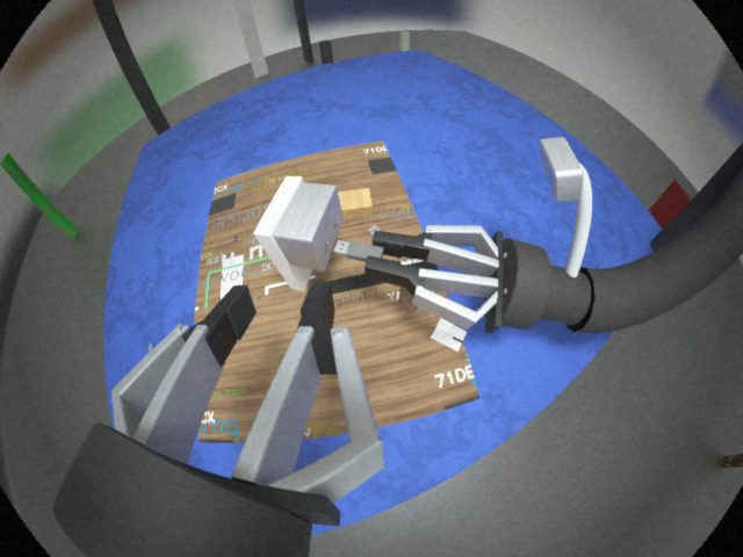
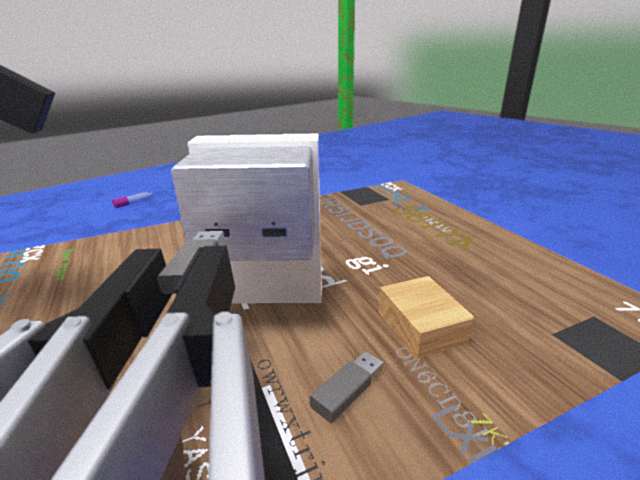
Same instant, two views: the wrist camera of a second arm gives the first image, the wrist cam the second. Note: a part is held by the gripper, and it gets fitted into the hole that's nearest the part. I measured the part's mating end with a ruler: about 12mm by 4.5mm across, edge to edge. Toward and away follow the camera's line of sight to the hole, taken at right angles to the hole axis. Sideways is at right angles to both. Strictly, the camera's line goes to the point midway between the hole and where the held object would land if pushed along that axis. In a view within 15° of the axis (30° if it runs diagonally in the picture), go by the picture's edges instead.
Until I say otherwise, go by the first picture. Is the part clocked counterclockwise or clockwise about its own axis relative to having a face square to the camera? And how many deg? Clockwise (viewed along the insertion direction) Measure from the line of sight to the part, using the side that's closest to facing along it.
Unclear from this view: somewhere between 43° clockwise and 3° clockwise. I'd look again from closer, or from another side.
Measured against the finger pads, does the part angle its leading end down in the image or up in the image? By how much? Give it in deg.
up, 2°
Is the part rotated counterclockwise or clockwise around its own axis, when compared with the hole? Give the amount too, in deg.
counterclockwise, 2°
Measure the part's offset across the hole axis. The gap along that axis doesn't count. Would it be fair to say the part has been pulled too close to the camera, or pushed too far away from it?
pulled
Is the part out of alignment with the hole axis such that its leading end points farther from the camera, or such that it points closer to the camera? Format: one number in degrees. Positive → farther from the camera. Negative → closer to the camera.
+1
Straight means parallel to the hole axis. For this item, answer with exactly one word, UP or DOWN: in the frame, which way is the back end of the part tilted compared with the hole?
DOWN
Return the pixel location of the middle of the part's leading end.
(336, 246)
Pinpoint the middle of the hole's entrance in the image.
(326, 247)
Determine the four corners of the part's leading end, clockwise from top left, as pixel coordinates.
(337, 239), (338, 242), (334, 253), (333, 251)
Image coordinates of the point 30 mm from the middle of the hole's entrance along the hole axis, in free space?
(358, 252)
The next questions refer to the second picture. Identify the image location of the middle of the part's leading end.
(211, 235)
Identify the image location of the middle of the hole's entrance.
(217, 233)
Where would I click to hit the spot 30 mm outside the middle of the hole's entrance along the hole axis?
(199, 263)
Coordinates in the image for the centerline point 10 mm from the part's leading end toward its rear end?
(204, 245)
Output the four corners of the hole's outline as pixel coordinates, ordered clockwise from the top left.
(204, 229), (229, 228), (230, 237), (206, 237)
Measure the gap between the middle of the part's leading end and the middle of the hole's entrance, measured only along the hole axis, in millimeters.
10 mm
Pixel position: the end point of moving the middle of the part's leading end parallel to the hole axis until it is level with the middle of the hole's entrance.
(217, 226)
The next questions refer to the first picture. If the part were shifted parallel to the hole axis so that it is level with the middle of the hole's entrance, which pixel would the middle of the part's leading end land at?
(326, 245)
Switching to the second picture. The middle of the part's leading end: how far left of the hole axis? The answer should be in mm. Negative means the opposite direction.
+2
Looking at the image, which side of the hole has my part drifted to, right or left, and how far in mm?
Left, 2 mm
